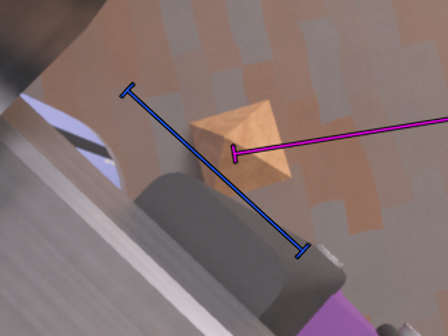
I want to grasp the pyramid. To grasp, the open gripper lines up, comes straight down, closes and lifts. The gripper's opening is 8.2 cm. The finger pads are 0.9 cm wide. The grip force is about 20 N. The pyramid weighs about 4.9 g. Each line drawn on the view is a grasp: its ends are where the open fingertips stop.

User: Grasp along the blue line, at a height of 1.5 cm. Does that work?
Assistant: No.
